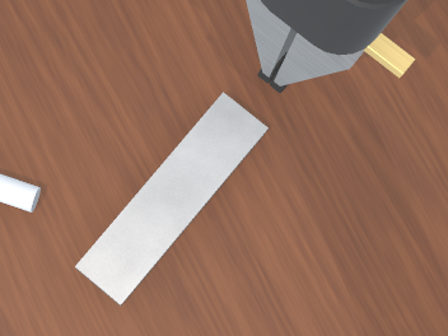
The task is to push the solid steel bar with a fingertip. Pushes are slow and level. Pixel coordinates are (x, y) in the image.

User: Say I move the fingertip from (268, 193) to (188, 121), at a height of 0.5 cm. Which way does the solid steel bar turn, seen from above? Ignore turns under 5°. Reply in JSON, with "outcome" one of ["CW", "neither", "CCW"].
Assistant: {"outcome": "CCW"}
